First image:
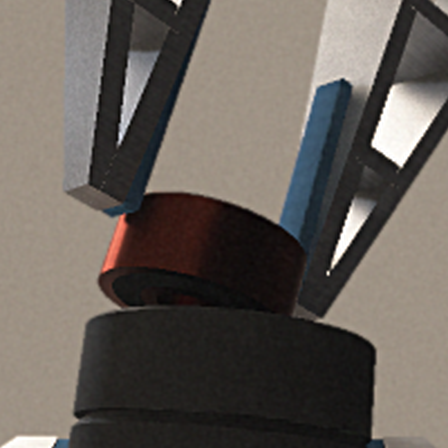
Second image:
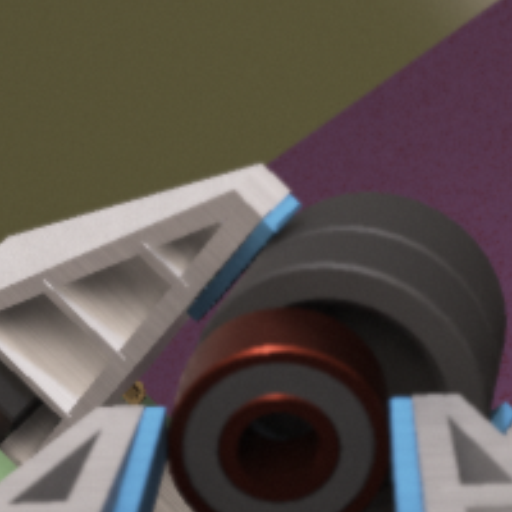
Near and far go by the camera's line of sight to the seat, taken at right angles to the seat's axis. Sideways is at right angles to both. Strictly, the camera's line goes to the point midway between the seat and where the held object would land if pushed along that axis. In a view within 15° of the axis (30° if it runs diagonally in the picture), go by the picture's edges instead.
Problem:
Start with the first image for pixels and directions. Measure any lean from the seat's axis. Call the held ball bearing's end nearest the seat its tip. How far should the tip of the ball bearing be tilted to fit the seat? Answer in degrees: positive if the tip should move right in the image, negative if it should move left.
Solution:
+10°

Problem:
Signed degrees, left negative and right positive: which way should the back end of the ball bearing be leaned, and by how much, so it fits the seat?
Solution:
-10°

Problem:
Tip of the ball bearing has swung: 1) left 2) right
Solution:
1

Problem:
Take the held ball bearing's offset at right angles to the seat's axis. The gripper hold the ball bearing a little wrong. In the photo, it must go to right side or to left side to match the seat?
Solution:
Right side

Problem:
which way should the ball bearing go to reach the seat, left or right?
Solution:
right

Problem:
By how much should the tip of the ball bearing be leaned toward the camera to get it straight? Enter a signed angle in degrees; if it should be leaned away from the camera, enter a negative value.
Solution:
-6°

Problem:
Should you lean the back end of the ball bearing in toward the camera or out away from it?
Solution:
toward

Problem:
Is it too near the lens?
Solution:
Yes

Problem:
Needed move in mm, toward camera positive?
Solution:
-1.8 mm

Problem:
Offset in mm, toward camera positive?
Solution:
1.8 mm
